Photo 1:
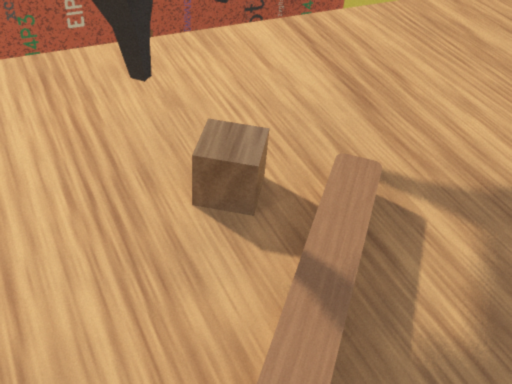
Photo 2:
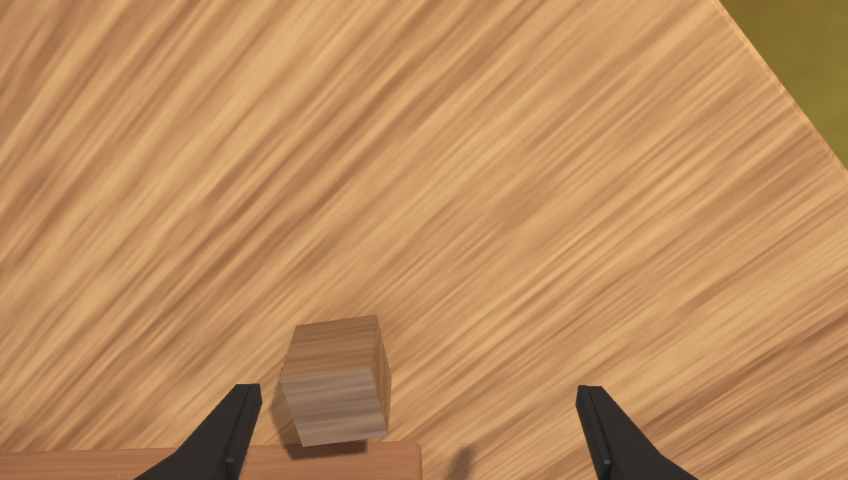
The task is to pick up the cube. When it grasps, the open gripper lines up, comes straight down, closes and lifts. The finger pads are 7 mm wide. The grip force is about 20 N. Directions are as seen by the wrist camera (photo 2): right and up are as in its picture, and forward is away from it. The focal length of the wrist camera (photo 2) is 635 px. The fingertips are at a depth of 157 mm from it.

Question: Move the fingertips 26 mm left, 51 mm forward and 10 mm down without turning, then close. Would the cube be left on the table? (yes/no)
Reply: no

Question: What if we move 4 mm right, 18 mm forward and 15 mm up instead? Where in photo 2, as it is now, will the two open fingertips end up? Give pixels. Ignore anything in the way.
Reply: (293, 322) and (575, 323)

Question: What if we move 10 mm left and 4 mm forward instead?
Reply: (224, 388) and (532, 390)

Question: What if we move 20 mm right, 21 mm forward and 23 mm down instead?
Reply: (351, 454) and (629, 456)

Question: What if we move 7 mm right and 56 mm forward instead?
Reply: (323, 352) and (556, 353)

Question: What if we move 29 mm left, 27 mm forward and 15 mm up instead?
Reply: (186, 316) and (455, 318)

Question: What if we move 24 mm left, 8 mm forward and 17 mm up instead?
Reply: (175, 318) and (475, 320)
